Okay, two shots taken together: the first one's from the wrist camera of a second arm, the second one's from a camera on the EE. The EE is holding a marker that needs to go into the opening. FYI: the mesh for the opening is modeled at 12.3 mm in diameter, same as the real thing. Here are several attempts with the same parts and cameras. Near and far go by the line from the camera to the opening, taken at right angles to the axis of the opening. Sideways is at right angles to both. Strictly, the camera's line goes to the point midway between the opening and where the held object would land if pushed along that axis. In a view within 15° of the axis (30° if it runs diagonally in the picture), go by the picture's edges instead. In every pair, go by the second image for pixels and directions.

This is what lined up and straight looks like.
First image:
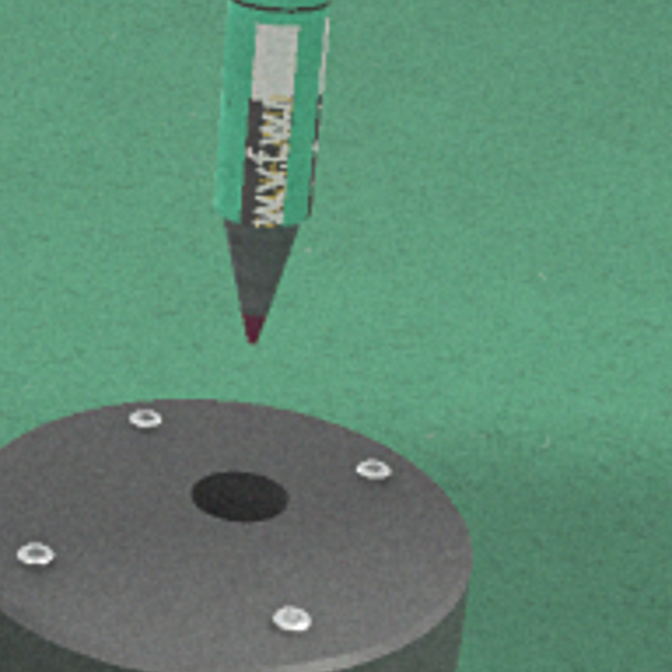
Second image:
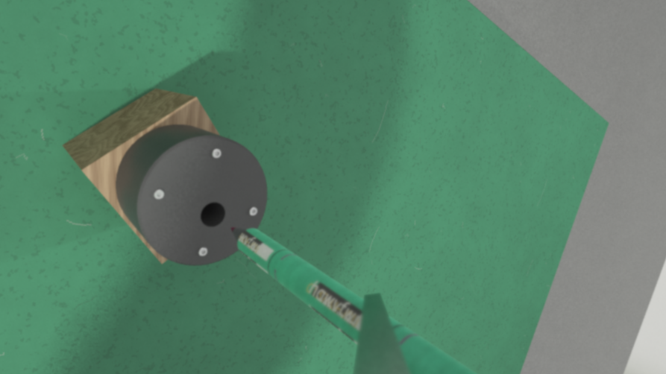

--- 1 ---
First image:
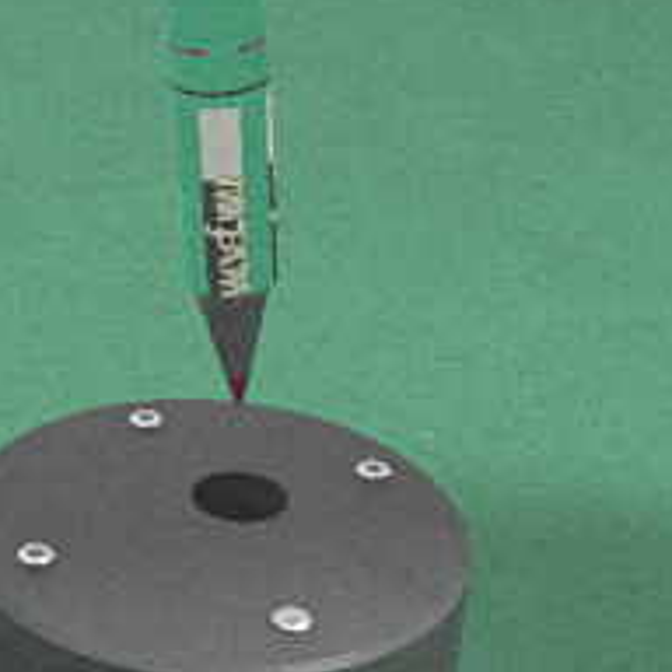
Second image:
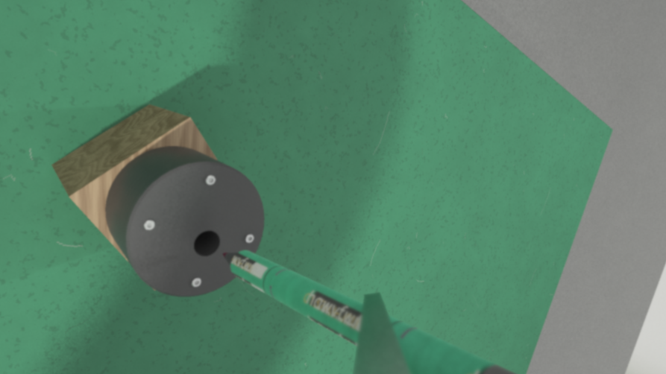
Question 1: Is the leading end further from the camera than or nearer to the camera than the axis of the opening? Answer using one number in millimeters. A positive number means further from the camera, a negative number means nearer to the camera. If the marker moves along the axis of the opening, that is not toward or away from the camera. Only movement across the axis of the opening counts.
3.1

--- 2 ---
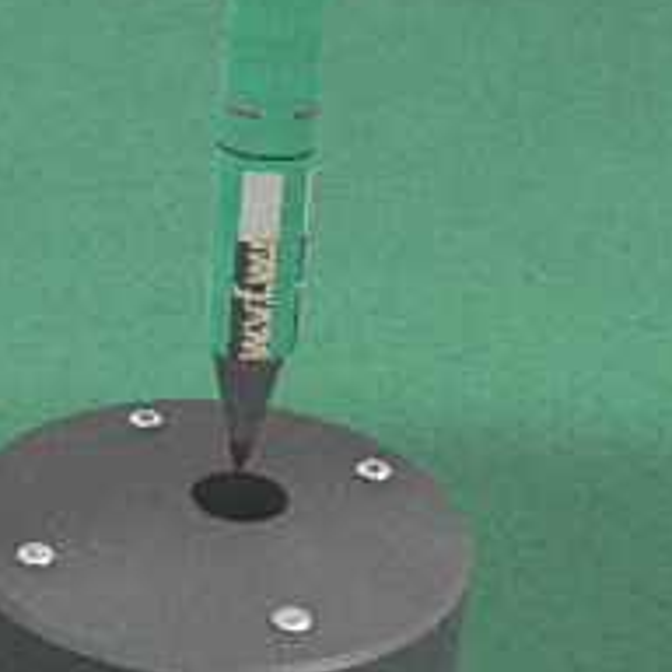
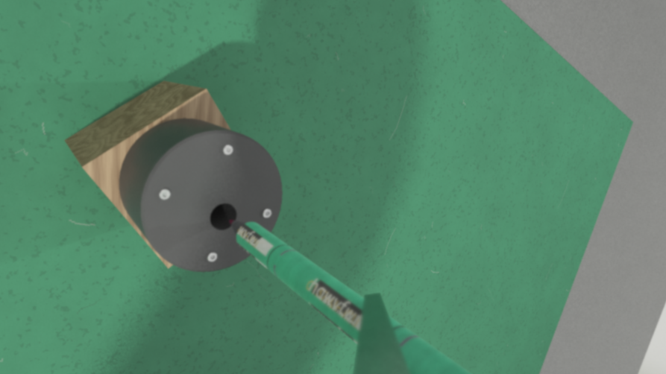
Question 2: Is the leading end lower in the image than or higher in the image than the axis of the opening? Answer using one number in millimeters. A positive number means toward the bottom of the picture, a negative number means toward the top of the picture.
1.6
